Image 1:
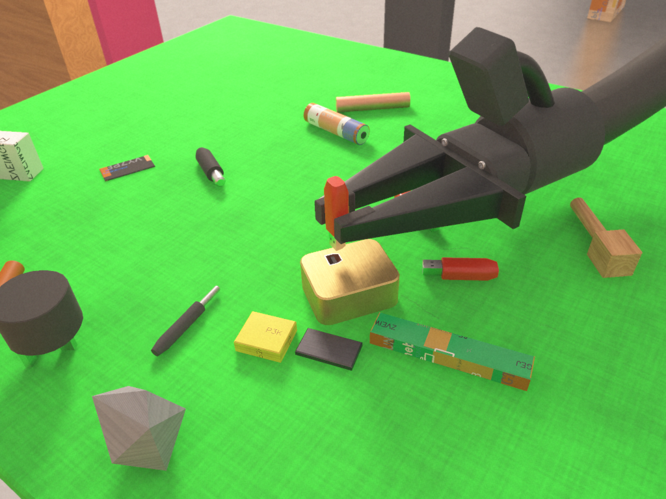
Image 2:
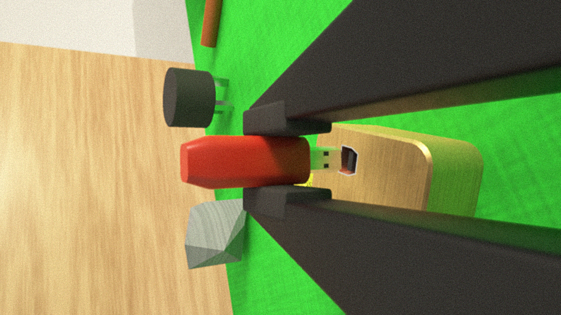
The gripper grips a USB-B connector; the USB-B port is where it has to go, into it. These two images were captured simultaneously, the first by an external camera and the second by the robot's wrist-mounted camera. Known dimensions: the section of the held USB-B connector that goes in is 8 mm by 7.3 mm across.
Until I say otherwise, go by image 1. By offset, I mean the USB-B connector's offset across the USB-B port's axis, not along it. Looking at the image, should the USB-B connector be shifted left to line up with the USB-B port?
Yes

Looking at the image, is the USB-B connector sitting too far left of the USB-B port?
No

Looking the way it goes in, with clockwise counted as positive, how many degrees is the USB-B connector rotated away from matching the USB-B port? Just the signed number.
-12

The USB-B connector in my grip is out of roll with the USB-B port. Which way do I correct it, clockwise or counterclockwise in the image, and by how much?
Clockwise, by 12°.

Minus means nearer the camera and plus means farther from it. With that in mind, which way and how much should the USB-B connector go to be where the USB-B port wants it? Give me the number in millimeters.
-2.3 mm

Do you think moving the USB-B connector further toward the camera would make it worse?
No
